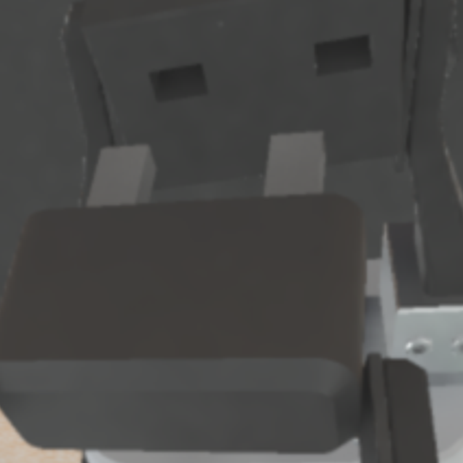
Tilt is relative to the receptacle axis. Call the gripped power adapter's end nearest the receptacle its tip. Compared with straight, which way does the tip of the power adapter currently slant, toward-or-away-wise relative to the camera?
Away from the camera
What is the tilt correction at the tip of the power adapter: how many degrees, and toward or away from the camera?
2° toward the camera
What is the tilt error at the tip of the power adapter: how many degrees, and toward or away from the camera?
2° away from the camera
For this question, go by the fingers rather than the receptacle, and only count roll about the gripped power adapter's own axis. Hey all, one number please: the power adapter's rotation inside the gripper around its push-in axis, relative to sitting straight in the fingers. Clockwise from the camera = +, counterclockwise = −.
-12°
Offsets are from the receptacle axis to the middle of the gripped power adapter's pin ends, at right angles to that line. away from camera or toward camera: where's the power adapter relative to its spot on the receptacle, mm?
away from camera, 1.4 mm
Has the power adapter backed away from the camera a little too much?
Yes
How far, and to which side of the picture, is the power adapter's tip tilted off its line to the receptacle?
6° to the right
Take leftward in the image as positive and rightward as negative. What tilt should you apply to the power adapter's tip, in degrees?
6°
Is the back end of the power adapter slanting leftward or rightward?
It slants leftward.
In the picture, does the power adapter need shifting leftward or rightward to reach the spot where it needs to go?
It needs shifting rightward.
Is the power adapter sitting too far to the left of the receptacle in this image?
Yes
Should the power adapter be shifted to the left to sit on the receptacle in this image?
No
